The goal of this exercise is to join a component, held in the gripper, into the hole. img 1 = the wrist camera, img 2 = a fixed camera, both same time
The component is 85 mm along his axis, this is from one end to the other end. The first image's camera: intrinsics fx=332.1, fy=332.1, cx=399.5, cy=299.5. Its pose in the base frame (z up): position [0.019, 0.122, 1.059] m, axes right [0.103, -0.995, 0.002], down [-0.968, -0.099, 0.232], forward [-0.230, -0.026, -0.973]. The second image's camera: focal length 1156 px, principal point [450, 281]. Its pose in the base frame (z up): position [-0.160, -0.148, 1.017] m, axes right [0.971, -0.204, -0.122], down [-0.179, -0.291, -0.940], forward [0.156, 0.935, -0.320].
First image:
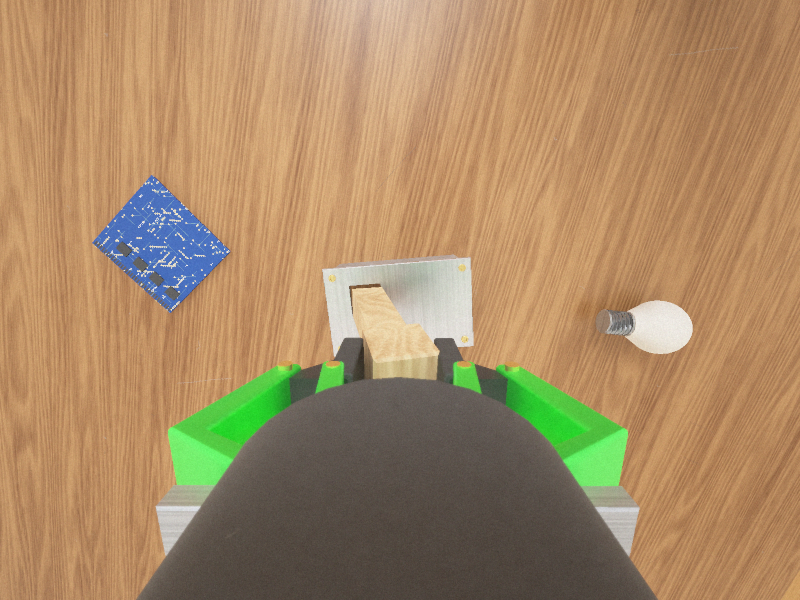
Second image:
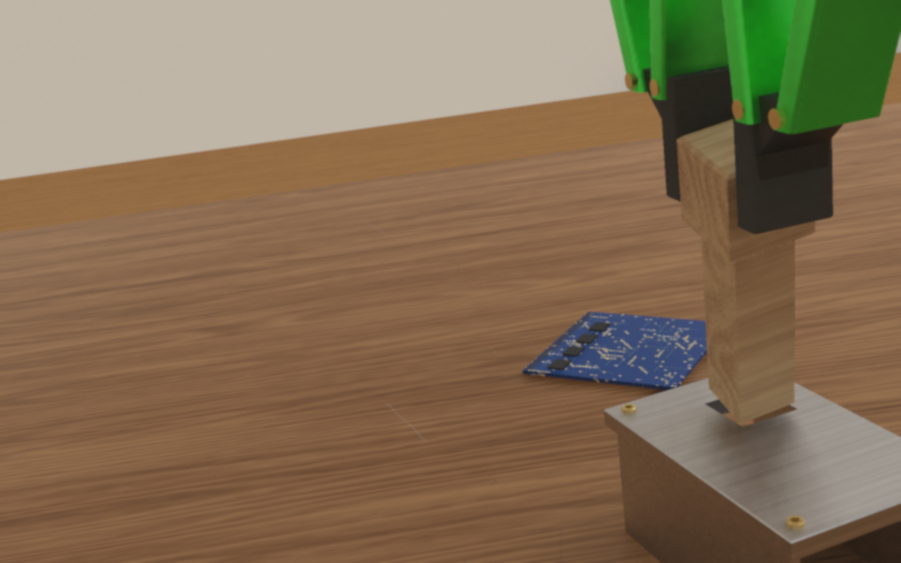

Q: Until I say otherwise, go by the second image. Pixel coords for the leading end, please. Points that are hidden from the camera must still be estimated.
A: [751, 397]
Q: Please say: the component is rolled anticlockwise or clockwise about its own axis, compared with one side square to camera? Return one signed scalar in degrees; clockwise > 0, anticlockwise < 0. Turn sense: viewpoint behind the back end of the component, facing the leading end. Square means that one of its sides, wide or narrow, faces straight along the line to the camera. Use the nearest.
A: -30.8
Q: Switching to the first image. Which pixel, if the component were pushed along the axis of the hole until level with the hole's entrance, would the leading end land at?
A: [367, 300]
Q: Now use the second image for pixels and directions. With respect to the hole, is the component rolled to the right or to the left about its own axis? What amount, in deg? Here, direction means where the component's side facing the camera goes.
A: left, 4.9°
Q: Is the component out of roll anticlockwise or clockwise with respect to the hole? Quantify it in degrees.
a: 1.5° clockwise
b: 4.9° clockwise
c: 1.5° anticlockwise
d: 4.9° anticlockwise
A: b
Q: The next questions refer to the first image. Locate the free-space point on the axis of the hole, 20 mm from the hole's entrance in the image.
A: [362, 308]
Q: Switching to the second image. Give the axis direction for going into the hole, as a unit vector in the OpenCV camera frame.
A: [0.12, 0.94, 0.32]
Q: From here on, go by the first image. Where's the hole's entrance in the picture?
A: [366, 300]
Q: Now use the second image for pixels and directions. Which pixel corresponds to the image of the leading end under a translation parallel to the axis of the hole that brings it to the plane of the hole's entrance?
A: [751, 407]
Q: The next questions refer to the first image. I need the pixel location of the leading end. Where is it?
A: [367, 301]
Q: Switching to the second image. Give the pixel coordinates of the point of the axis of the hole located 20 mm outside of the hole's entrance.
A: [747, 342]
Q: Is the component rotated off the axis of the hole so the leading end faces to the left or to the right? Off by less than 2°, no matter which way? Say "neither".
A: neither
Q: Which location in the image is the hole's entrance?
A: [750, 406]
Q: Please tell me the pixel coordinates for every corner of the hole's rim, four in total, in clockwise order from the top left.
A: [704, 403], [757, 387], [798, 409], [742, 427]
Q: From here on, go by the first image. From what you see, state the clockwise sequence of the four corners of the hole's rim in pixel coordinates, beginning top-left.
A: [348, 285], [380, 283], [383, 313], [352, 316]
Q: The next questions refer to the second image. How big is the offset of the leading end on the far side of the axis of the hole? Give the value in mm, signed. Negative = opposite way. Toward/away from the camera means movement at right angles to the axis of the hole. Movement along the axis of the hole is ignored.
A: -0.7
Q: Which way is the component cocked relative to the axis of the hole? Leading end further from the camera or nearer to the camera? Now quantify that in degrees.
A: further, 16.8°
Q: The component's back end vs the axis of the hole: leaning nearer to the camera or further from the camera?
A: nearer
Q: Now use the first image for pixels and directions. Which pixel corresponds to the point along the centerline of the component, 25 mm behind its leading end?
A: [375, 318]
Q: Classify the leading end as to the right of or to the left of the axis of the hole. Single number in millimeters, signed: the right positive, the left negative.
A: 0.8
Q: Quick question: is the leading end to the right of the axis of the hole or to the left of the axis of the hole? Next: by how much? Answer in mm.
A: right, 0.8 mm
